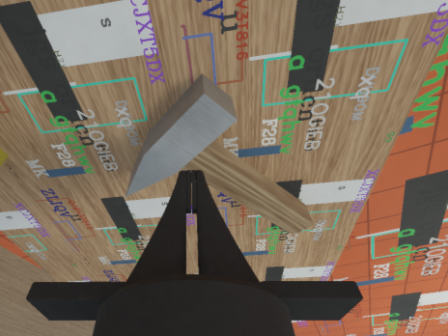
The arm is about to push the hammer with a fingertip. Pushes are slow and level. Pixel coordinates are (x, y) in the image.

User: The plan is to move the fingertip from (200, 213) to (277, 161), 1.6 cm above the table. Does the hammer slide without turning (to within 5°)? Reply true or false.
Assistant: false
